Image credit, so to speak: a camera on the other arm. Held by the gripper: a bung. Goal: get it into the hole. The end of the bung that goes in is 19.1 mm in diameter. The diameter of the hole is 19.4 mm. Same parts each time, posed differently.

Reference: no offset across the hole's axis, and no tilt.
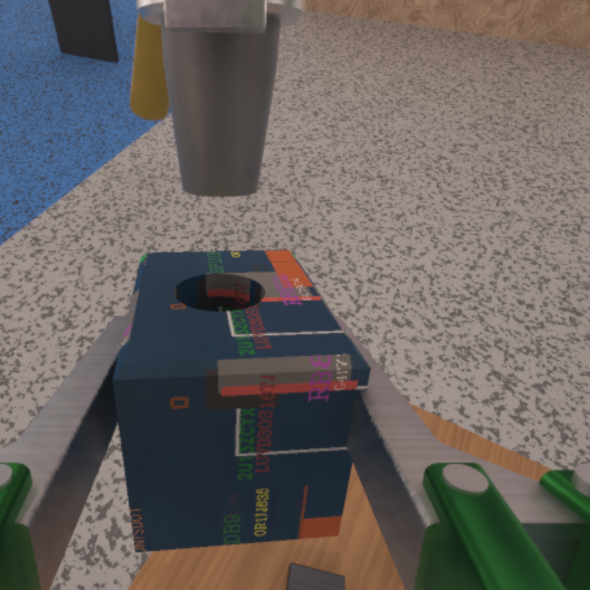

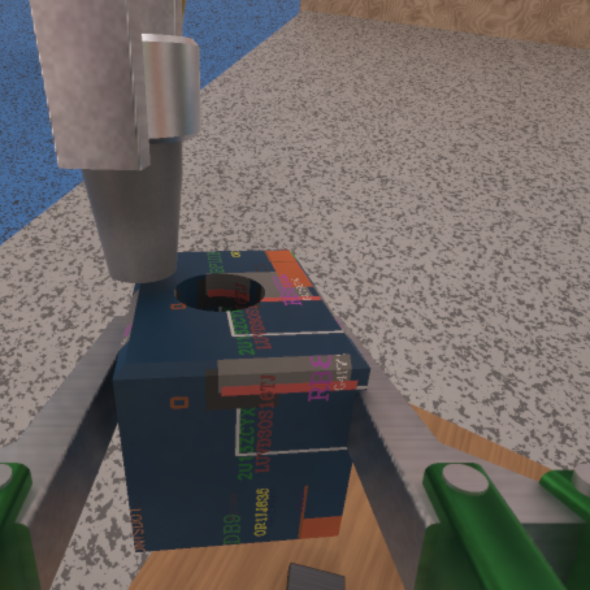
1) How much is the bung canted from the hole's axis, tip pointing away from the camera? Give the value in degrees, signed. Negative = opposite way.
1

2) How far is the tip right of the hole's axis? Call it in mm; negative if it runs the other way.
-16
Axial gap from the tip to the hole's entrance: 3 mm

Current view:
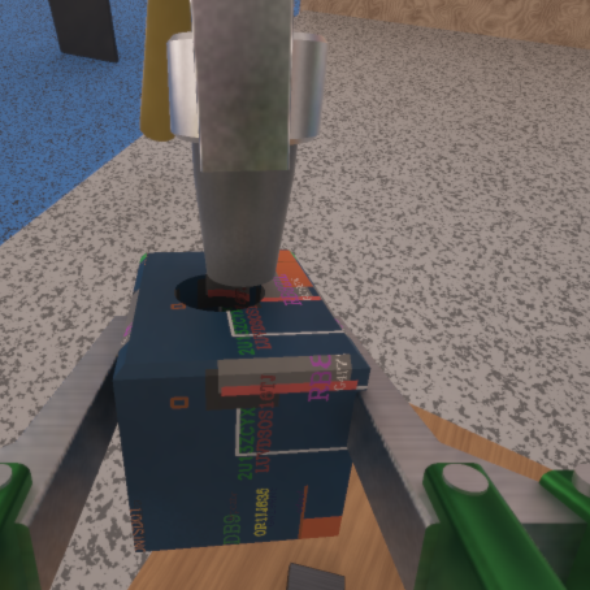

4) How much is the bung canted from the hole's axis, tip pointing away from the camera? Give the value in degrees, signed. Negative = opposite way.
1

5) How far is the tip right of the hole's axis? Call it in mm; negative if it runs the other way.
4
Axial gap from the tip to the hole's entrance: 4 mm

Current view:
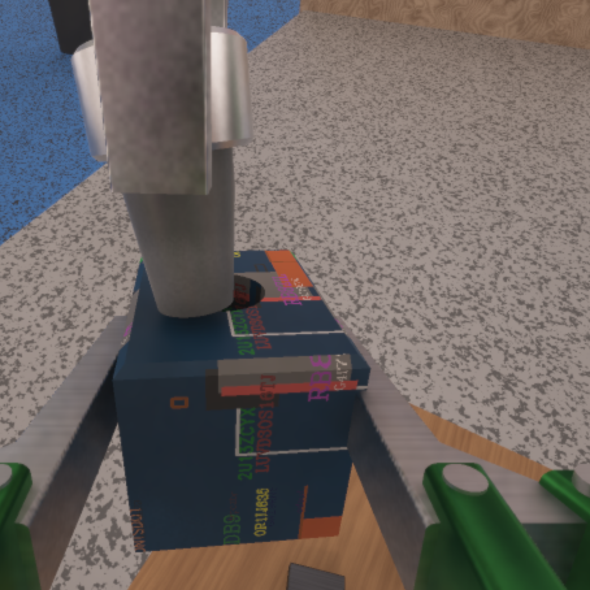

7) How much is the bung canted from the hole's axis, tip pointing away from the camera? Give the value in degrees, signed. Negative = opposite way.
-6

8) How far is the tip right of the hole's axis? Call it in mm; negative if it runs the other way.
-5
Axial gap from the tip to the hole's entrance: 2 mm

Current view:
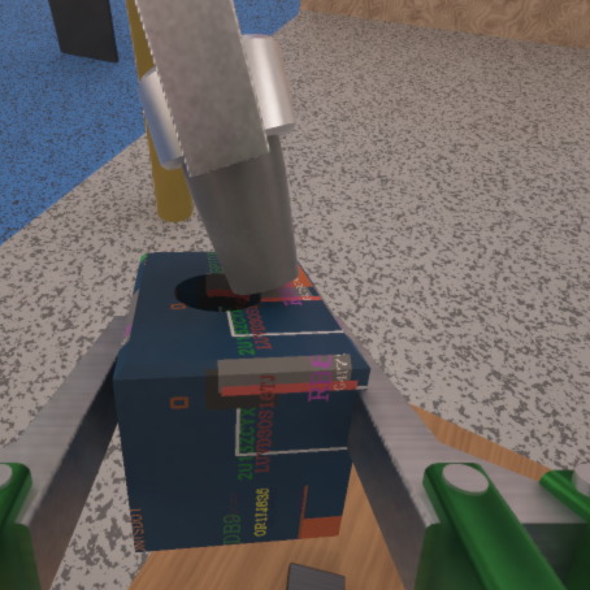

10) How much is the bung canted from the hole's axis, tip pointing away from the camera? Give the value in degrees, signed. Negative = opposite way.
-9

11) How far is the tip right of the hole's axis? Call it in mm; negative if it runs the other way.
10
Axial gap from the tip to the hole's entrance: 3 mm

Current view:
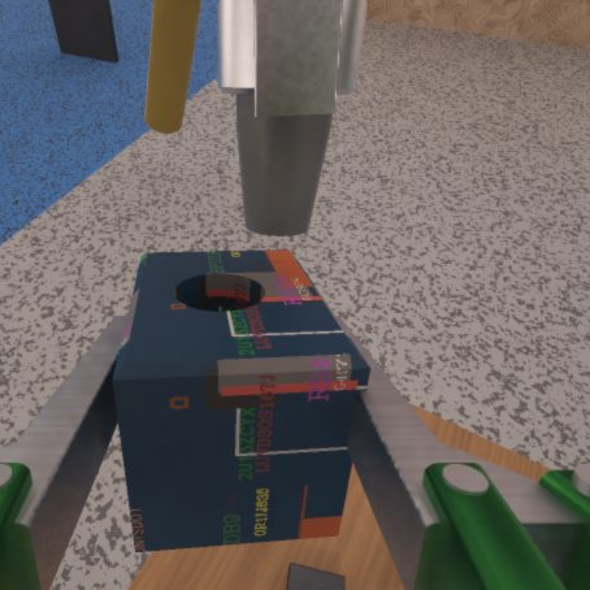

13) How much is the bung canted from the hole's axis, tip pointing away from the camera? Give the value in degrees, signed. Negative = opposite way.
0

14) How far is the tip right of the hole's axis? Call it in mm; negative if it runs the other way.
12
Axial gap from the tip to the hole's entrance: 11 mm

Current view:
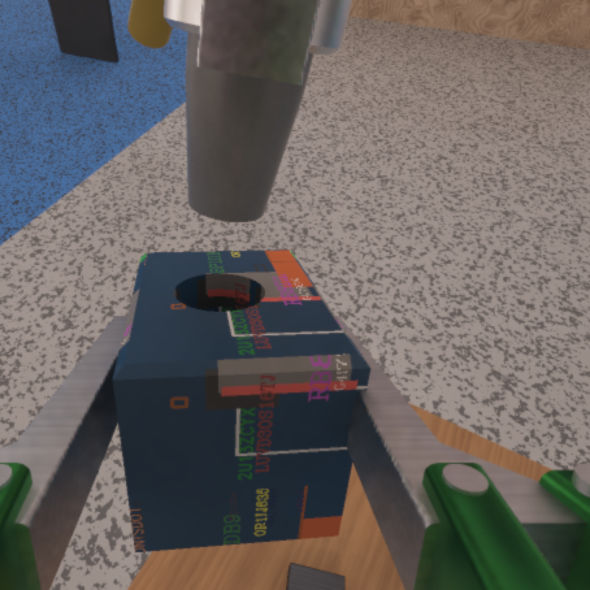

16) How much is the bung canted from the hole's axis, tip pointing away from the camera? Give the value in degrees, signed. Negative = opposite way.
8

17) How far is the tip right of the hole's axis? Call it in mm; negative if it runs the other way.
1
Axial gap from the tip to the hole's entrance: 19 mm

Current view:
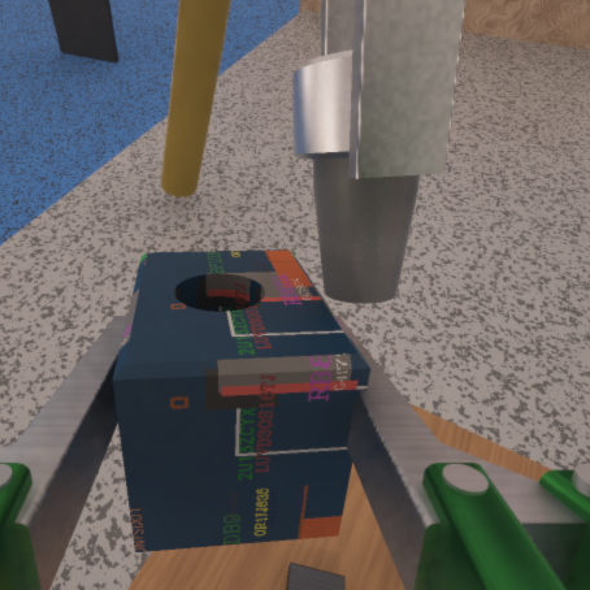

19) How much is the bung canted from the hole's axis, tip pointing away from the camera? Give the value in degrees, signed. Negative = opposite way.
-7

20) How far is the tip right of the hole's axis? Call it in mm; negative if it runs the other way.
29
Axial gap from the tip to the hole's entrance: 1 mm
